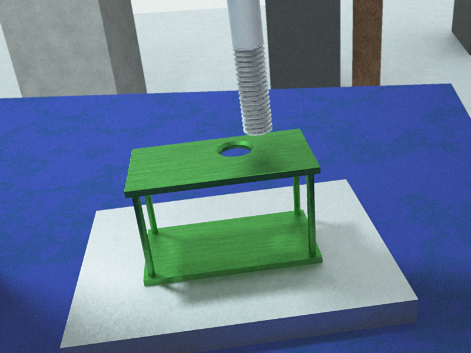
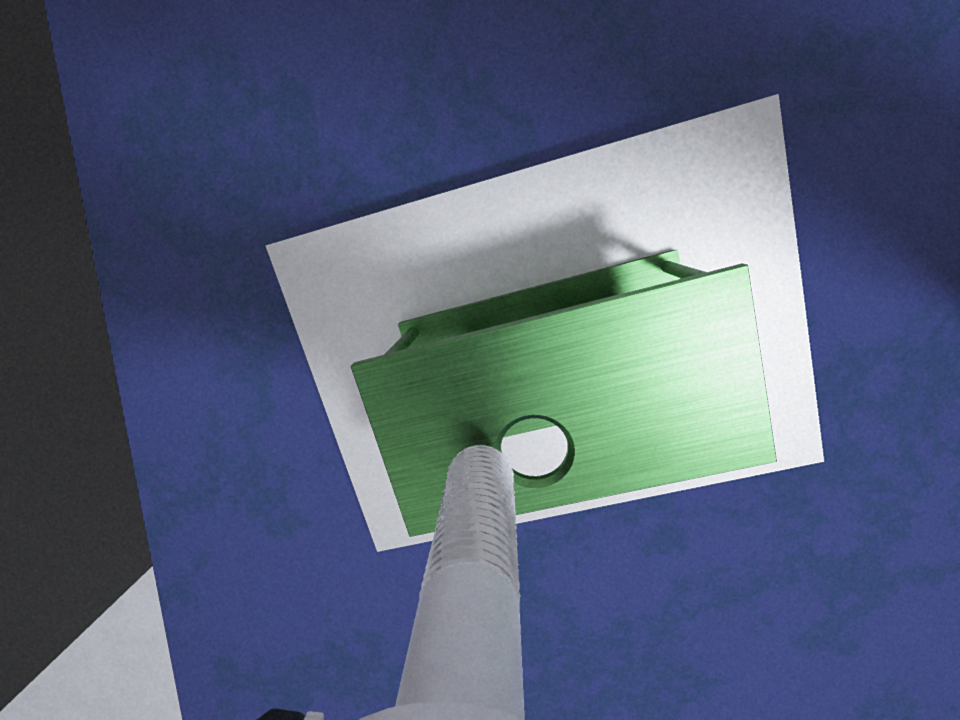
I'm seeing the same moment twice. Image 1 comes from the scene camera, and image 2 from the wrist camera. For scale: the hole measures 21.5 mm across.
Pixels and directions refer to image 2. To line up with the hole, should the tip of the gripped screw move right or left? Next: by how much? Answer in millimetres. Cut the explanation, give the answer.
right, 16.3 mm

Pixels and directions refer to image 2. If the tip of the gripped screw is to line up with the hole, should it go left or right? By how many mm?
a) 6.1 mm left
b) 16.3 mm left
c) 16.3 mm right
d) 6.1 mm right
c

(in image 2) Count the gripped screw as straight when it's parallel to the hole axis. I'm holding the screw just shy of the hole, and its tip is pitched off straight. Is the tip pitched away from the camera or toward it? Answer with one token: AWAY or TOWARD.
AWAY

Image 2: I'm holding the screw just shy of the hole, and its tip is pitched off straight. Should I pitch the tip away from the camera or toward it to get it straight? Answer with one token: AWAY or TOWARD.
TOWARD

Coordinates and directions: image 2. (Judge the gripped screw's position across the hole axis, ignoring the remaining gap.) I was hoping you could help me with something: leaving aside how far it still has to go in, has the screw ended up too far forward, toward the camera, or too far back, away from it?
back

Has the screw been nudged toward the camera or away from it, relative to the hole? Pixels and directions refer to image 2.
Away from it

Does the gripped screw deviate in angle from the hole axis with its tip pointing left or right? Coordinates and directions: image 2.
left

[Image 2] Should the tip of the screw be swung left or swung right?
It should be swung right.
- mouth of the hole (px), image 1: (235, 148)
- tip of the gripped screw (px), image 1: (258, 130)
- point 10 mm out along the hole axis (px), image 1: (233, 135)
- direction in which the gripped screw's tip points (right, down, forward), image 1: [0.13, 0.87, 0.48]
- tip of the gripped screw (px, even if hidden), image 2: (480, 474)
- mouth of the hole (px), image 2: (534, 452)
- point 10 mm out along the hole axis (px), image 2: (535, 466)
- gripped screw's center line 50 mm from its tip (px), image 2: (471, 580)
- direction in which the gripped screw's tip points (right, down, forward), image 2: [0.04, -0.24, 0.97]
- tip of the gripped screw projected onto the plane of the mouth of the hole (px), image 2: (483, 456)
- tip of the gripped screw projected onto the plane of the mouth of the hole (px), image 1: (259, 147)

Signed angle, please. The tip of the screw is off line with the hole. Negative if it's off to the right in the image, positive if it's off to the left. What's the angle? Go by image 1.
-2°

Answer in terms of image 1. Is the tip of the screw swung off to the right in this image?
Yes.
